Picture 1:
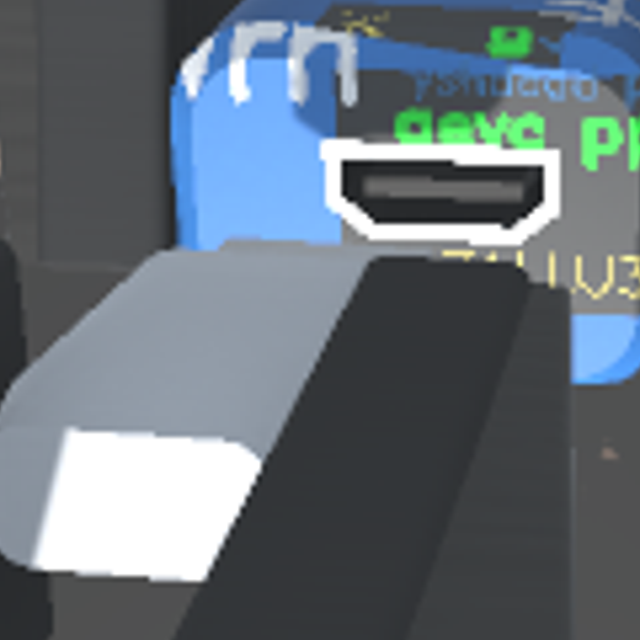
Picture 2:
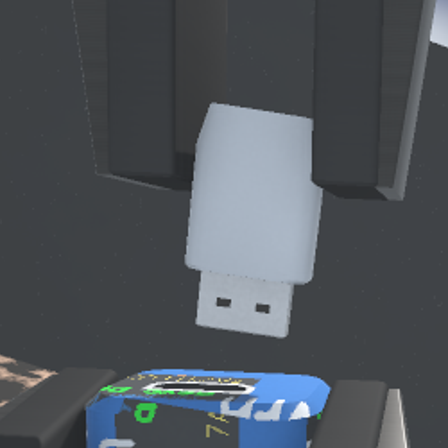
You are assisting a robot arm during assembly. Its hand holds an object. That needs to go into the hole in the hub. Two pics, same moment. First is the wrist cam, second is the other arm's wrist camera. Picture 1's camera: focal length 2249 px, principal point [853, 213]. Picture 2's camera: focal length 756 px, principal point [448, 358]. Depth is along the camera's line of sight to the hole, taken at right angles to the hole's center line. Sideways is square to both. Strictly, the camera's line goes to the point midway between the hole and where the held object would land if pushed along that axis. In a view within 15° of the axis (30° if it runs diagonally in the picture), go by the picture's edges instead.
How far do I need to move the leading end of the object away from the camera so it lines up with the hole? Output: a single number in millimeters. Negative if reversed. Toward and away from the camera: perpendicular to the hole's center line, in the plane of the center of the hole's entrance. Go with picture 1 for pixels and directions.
-5.1
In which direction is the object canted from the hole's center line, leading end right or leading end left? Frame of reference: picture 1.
right
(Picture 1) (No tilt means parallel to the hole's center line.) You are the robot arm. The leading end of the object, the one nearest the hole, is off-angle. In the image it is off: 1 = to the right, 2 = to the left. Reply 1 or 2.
1
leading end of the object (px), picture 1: [333, 272]
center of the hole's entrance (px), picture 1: [442, 193]
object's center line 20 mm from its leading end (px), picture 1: [223, 396]
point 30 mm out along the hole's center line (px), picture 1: [352, 369]
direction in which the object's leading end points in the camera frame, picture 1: [0.11, -0.35, 0.93]
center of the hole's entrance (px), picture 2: [202, 387]
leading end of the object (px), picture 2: [243, 330]
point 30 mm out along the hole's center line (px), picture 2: [201, 195]
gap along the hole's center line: 9.1 mm
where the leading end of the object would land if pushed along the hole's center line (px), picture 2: [243, 385]
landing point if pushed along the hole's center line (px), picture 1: [361, 224]
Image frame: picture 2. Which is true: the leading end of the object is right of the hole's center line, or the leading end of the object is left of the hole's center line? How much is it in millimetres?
6.4 mm right
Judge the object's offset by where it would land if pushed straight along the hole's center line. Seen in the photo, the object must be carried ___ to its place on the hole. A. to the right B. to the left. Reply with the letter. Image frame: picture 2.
B
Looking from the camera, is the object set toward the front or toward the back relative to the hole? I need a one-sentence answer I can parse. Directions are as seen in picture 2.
It is set toward the back.
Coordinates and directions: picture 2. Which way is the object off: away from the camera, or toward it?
away
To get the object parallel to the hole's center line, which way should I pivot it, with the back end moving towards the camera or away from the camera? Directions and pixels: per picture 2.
away
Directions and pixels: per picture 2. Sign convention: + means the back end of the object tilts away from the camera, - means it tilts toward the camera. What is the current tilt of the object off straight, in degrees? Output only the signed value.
-2
